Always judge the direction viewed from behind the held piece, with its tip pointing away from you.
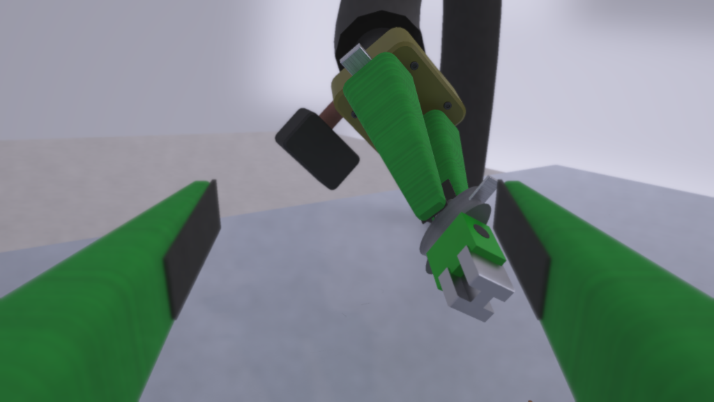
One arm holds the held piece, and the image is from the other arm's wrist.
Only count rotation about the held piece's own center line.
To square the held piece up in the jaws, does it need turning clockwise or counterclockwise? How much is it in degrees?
counterclockwise, 17 degrees

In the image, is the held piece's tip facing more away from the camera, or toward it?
toward
